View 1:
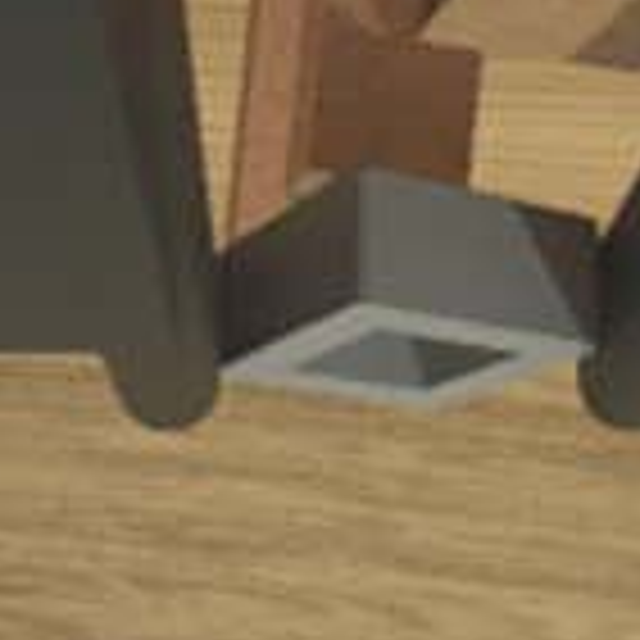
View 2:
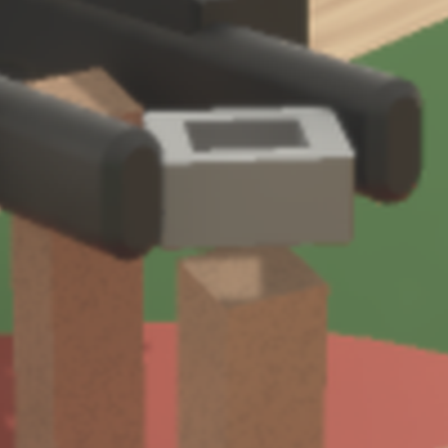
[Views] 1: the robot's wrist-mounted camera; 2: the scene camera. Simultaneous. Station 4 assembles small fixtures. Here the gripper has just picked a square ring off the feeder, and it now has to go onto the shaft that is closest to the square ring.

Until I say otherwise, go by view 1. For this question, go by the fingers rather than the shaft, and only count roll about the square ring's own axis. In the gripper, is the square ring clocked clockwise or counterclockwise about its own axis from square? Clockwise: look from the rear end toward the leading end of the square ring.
clockwise
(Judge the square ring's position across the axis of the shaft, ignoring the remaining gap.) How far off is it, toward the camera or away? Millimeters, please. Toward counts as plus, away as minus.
+4.7 mm
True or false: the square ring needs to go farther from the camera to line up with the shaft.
True
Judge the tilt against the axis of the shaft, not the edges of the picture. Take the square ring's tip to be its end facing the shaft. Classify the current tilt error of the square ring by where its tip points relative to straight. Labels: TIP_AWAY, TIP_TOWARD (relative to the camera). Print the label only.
TIP_AWAY
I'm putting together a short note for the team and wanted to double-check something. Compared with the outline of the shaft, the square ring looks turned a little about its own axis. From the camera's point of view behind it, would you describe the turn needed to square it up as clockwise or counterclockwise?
Counterclockwise
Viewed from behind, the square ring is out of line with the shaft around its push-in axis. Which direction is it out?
Clockwise
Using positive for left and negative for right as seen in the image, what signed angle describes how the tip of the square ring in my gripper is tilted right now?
6°
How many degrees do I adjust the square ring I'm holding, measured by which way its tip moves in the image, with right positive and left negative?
6°
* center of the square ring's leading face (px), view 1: (401, 235)
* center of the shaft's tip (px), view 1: (372, 194)
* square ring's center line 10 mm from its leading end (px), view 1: (402, 355)
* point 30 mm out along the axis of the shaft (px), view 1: (333, 550)
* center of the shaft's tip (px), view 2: (252, 271)
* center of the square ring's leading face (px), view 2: (246, 219)
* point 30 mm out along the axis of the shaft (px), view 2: (255, 41)
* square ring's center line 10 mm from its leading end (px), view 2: (246, 138)
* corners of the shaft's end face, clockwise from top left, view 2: (177, 258), (276, 235), (328, 284), (227, 308)
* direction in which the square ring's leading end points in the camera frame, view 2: [-0.01, 0.96, 0.29]
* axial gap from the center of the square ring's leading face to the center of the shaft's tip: 4.0 mm
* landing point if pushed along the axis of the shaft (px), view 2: (246, 249)
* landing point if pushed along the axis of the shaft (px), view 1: (406, 186)
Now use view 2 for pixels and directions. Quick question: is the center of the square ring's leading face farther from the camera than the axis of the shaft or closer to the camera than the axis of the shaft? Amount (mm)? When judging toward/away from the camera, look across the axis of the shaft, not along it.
5.4 mm farther
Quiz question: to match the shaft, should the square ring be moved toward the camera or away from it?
Toward it
